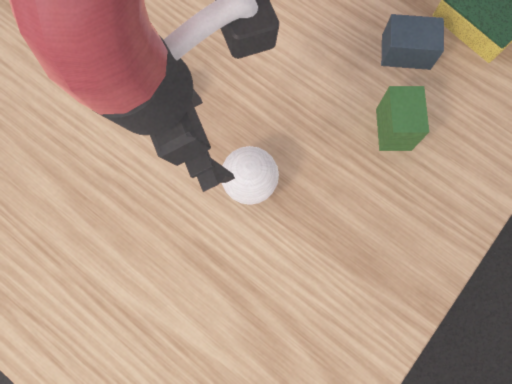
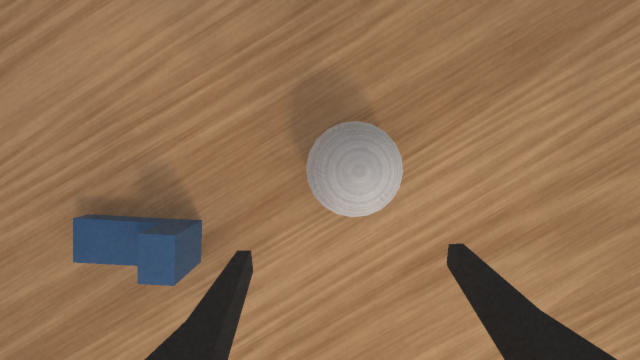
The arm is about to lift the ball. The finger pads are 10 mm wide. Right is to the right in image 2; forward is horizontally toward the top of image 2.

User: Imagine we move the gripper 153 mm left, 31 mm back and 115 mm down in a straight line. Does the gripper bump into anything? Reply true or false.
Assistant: true
